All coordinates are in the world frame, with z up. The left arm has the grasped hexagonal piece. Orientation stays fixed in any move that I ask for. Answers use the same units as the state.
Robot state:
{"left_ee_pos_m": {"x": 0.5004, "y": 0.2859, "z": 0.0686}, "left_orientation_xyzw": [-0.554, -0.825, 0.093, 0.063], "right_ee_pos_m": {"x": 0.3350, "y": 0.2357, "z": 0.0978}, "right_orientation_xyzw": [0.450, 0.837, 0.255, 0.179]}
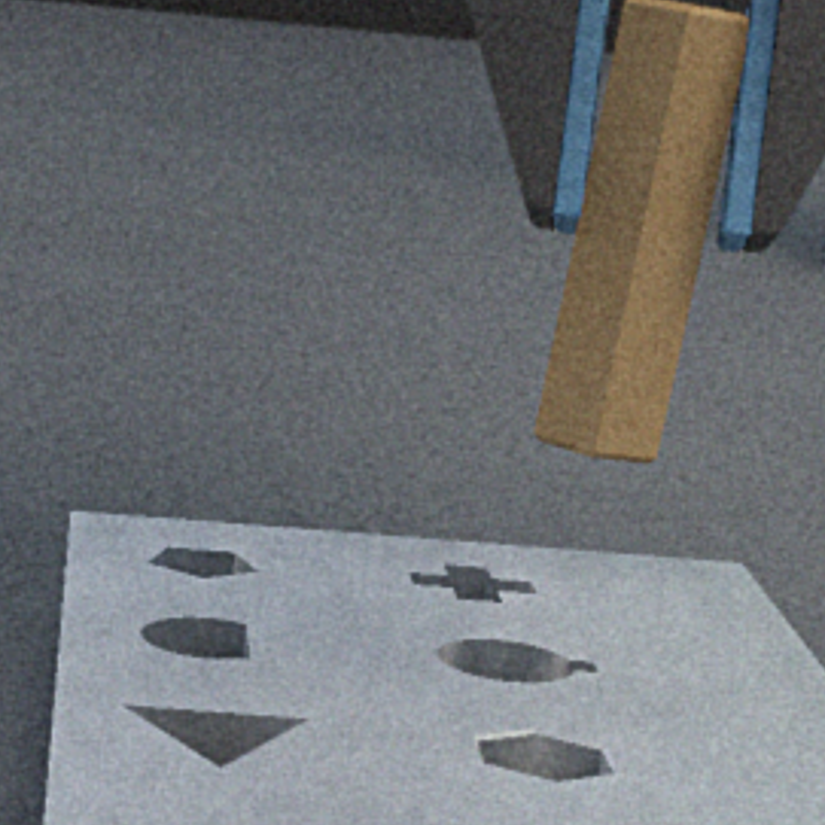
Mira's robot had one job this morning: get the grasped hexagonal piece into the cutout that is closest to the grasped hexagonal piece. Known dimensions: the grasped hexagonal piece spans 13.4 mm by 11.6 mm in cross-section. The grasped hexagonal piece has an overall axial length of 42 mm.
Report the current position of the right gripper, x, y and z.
{"x": 0.3350, "y": 0.2357, "z": 0.0978}
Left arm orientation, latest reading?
[-0.554, -0.825, 0.093, 0.063]
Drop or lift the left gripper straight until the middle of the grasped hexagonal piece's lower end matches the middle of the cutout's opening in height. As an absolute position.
{"x": 0.5004, "y": 0.2859, "z": 0.0378}
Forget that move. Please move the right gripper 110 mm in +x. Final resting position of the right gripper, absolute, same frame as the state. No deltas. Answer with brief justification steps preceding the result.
Now at {"x": 0.3350, "y": 0.2357, "z": 0.0978}
Move by {"x": 0.1100, "y": 0.0000, "z": 0.0000}
x: 0.3350 + 0.1100 = 0.4450
y: 0.2357 + 0.0000 = 0.2357
z: 0.0978 + 0.0000 = 0.0978
=> {"x": 0.4450, "y": 0.2357, "z": 0.0978}
